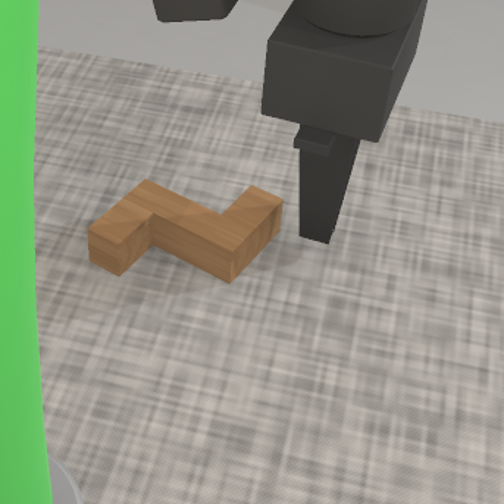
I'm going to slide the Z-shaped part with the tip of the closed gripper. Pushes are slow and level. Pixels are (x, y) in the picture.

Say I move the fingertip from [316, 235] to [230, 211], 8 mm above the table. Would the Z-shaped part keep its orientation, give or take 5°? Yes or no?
No
